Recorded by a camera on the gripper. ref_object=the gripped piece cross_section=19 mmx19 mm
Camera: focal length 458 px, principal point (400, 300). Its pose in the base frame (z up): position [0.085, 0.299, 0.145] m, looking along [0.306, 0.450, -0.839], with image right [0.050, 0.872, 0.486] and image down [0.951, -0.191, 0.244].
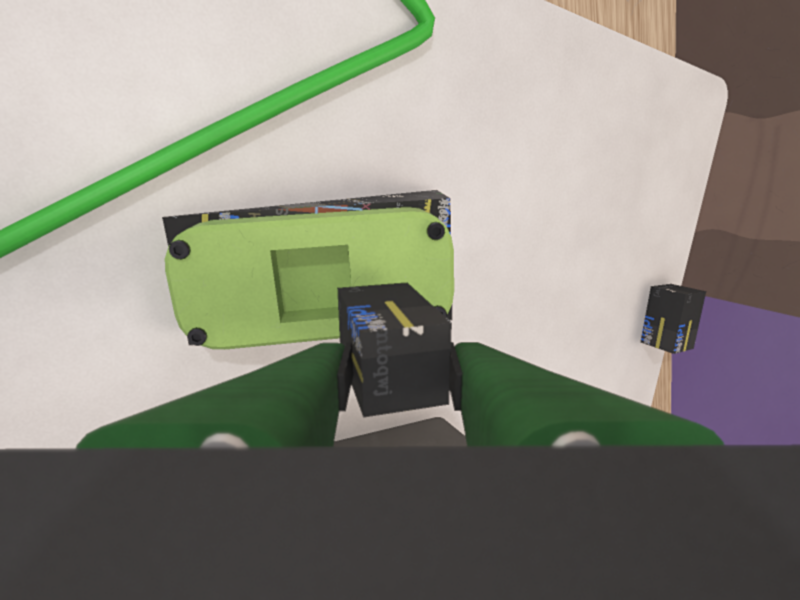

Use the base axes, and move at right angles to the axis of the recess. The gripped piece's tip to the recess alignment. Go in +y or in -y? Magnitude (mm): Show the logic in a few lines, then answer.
Move right ≈ -15.8 mm, along [0.04, 0.93, 0.37]
Move away from the camera ≈ -8.5 mm, along [1.00, -0.04, -0.01]
y: -15.8 × 0.93 + -8.5 × -0.04 = -14.4 mm
Answer: 14.4 mm -y
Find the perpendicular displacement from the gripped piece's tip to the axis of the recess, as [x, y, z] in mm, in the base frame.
[-9.1, -14.4, -5.7]
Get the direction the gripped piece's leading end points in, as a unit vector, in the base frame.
[-0.01, 0.24, -0.97]
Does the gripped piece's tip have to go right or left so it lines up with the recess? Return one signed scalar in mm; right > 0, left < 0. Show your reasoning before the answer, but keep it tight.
Leading end at (373, 318), recess at (313, 284)
Gap along the axis ≈ 7.0 mm
Pushed straight in, it lands at (371, 310)
Its miss has a component of 56.7 px right
Scale that way ≈ 3.58 px/mm
Offset = 56.7 / 3.58 = 15.8 mm
Answer: -15.8
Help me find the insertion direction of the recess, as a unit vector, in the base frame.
[0.00, 0.37, -0.93]
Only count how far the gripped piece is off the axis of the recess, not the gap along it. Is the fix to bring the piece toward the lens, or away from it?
Toward the lens, 8.5 mm.
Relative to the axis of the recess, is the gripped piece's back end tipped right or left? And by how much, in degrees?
8° right
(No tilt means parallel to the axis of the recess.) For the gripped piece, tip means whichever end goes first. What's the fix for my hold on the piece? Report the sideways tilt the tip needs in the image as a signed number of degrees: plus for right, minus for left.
8°
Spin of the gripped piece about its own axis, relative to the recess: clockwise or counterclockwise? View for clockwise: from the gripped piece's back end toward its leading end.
clockwise
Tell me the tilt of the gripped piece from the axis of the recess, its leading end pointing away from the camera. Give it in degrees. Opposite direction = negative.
0
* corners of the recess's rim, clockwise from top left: (269, 250), (348, 244), (354, 316), (280, 323)
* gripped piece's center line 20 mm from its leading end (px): (392, 346)
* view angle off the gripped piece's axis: 23°
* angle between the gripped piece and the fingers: 15°
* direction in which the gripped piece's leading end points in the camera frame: [-0.27, -0.29, 0.92]
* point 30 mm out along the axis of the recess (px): (307, 321)
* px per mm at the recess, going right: 3.7
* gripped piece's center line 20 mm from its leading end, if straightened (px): (380, 347)
